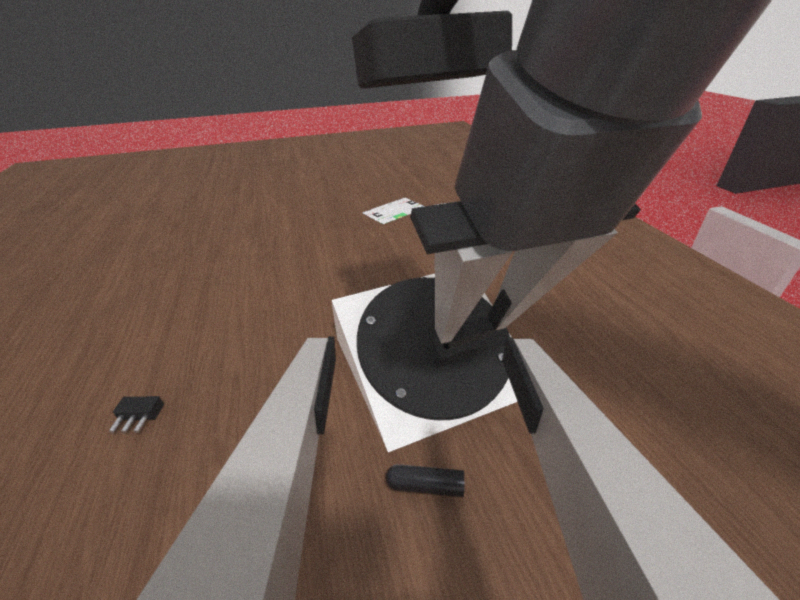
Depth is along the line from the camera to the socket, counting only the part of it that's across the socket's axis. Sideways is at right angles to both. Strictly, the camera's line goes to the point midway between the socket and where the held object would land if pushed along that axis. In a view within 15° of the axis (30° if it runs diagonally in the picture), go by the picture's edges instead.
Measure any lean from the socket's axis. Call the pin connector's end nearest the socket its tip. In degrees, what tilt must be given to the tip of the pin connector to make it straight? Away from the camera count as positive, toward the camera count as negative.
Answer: -10.2°
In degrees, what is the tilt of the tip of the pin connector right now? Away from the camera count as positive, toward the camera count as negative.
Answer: +10.2°
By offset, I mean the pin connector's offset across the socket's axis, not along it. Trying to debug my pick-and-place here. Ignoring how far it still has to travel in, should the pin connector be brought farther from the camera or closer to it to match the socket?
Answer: Farther
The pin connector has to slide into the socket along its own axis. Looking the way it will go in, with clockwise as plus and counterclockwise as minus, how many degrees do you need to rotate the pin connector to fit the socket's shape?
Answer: -4.2°
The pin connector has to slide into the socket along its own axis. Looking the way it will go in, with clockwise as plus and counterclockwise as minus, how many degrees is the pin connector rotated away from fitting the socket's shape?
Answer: +4.2°
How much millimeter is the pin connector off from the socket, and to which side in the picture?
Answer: 4 mm to the right
